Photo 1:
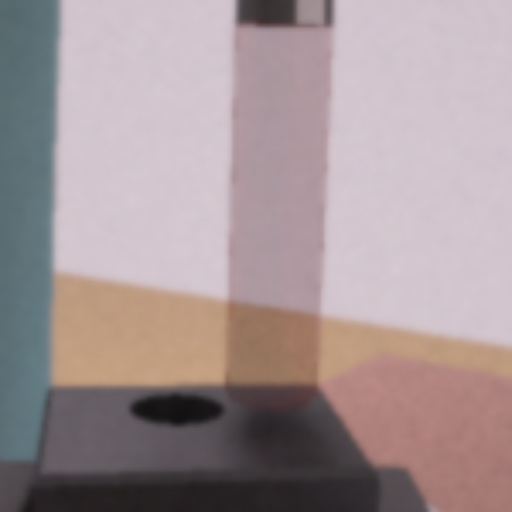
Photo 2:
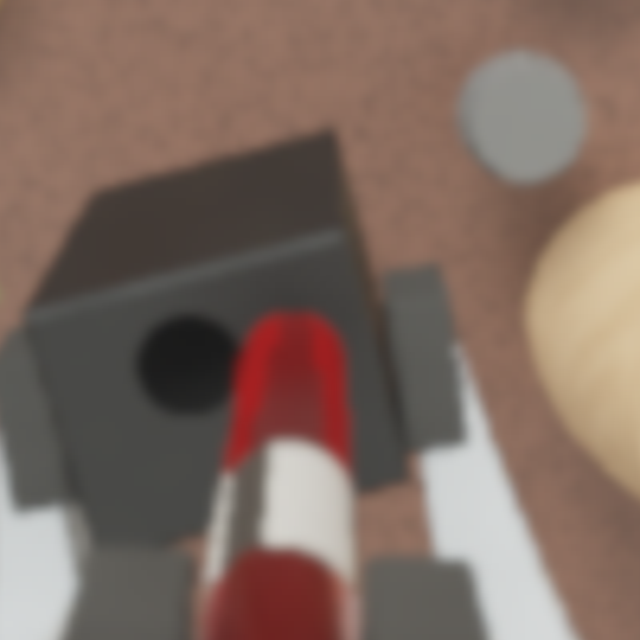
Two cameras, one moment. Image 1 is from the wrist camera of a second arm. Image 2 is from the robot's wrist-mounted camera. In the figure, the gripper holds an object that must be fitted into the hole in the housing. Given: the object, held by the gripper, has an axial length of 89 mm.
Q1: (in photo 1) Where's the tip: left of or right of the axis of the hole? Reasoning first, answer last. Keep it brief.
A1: Tip at x=271, y=396, hole at x=177, y=408
Gap along the axis ≈ 2.0 mm
Pushed straight in, it lands at x=270, y=412
Its miss has a component of 93.3 px right
Scale that way ≈ 8.12 px/mm
Offset = 93.3 / 8.12 = 11.5 mm
Final answer: Right
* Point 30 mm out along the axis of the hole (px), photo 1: x=182, y=165
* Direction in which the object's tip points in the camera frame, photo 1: [-0.03, 0.98, 0.20]
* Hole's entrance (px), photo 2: x=189, y=365
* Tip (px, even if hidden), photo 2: x=293, y=359
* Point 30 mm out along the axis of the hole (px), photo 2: x=169, y=457
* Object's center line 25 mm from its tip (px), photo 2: x=289, y=434
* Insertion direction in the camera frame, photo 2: [-0.04, -0.19, 0.98]
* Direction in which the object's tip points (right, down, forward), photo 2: [-0.03, -0.19, 0.98]
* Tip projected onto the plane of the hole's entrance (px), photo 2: x=293, y=354
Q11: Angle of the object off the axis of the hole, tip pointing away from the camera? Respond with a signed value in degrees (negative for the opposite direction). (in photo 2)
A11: 0
